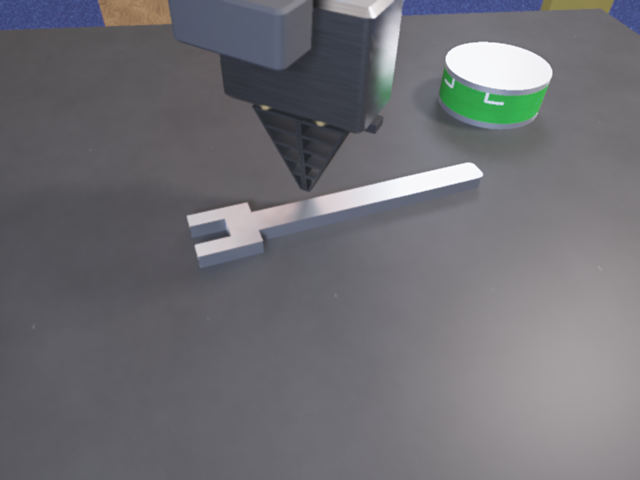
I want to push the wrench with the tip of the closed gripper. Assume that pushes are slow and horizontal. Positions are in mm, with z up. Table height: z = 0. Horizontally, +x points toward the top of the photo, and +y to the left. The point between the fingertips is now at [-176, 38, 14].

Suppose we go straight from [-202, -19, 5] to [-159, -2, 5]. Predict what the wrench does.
It slides, and turns counterclockwise by about 20° (seen from above).
